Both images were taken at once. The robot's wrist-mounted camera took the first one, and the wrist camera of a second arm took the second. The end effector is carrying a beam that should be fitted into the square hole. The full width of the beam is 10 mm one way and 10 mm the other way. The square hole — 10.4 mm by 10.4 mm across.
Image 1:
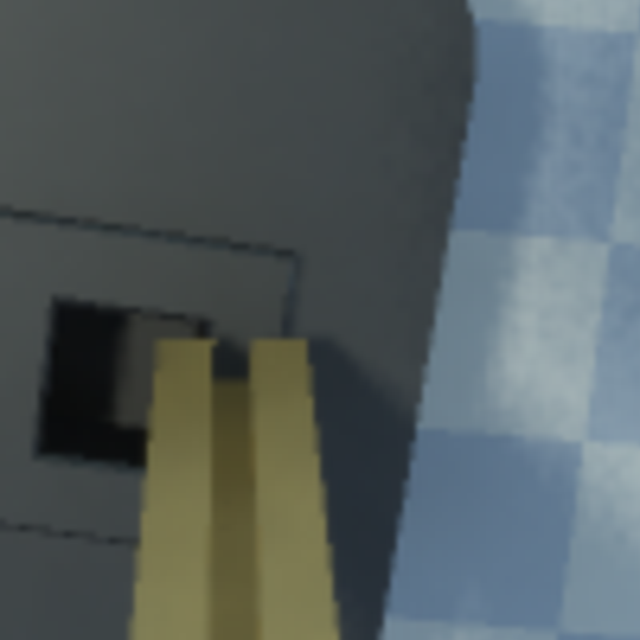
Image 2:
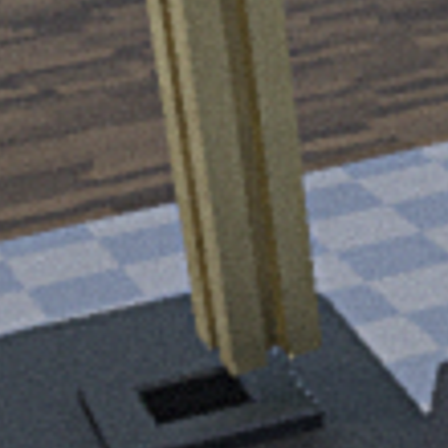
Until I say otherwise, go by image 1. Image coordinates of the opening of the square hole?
[121, 390]

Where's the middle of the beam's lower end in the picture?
[231, 413]

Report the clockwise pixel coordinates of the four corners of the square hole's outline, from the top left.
[57, 304], [206, 325], [185, 474], [38, 453]

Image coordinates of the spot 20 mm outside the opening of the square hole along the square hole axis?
[118, 432]

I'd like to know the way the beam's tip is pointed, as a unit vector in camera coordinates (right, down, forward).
[0.01, -0.46, 0.89]

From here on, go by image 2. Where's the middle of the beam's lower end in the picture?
[259, 341]

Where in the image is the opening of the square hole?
[196, 393]

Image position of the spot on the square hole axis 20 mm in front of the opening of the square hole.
[165, 217]

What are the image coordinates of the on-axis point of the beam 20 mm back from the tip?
[237, 173]

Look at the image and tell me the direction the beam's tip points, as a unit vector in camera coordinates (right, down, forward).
[0.01, 0.85, 0.53]

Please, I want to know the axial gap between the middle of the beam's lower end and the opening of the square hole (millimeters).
4.2

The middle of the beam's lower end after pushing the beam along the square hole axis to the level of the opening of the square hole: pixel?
[265, 377]

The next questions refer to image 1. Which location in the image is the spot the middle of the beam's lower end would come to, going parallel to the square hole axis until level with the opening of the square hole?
[229, 404]

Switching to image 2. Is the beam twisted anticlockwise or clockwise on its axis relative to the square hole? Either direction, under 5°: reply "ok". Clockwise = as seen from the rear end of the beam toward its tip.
Anticlockwise

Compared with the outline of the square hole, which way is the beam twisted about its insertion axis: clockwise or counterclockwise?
It's twisted counterclockwise.

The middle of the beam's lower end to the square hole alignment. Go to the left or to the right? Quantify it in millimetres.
7.5 mm left

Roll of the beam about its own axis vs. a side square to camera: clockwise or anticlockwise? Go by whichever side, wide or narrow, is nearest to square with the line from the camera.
Anticlockwise

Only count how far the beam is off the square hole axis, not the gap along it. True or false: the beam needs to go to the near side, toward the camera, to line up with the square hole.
True

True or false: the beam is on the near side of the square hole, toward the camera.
False

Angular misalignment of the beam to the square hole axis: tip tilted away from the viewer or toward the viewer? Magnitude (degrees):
8° away

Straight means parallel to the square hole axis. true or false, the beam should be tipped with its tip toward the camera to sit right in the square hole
true

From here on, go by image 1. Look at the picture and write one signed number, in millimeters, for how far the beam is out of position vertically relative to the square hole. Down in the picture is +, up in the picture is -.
+1.0 mm

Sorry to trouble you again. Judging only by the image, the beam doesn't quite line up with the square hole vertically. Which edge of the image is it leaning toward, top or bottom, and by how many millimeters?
Bottom, 1.0 mm
